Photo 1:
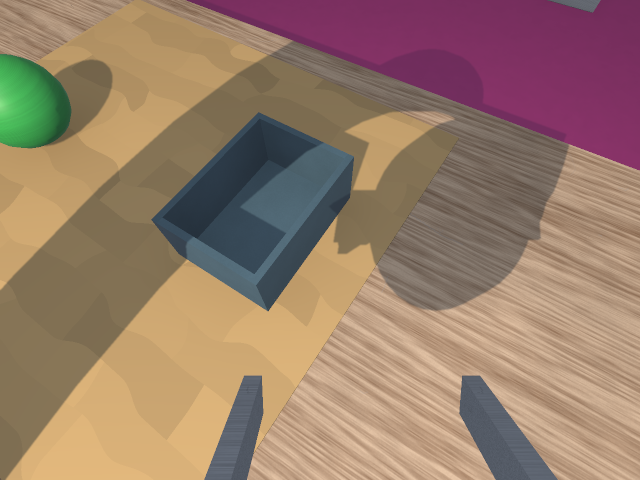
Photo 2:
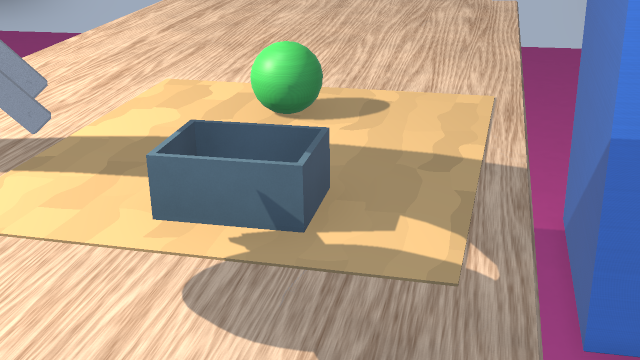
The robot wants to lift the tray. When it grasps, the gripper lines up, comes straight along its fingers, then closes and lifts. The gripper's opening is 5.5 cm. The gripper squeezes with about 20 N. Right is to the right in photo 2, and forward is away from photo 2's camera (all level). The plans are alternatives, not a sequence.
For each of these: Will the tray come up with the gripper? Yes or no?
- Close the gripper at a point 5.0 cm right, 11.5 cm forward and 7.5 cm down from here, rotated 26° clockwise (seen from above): No
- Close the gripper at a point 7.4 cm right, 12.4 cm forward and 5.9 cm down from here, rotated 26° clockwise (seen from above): Yes
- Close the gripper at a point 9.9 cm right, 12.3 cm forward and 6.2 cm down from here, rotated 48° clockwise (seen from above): Yes
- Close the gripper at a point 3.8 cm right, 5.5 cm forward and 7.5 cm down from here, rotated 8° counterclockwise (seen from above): No
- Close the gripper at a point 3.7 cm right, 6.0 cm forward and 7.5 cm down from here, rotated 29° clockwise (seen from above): No
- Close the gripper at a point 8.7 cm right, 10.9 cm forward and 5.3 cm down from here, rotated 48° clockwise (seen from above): Yes
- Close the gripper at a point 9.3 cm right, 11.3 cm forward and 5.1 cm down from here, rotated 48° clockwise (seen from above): Yes
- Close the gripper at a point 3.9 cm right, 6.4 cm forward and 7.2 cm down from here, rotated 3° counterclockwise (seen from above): No
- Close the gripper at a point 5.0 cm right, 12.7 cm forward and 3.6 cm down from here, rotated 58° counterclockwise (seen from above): No
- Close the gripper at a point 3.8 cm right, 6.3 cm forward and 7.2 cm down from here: No
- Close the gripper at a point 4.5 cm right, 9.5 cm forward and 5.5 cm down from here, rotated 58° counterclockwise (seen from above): Yes
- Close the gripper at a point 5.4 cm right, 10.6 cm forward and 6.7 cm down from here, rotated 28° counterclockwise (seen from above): Yes
